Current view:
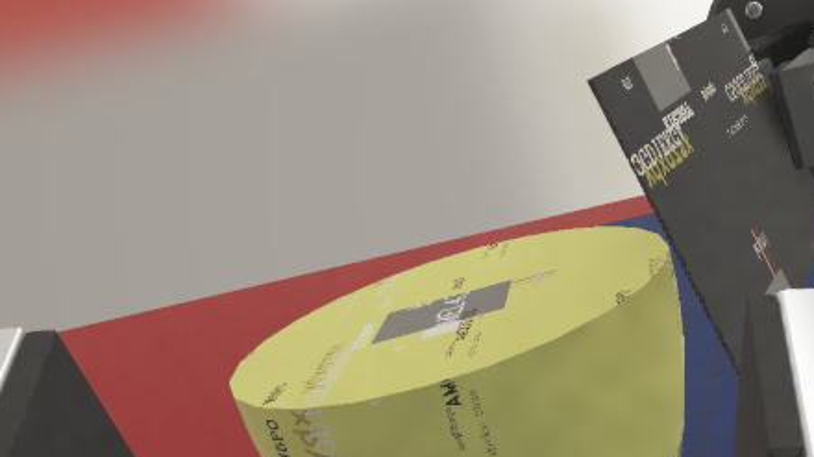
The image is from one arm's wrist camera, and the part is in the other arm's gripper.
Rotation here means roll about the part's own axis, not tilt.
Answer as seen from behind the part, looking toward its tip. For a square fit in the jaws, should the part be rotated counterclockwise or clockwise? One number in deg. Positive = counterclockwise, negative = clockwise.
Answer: 11
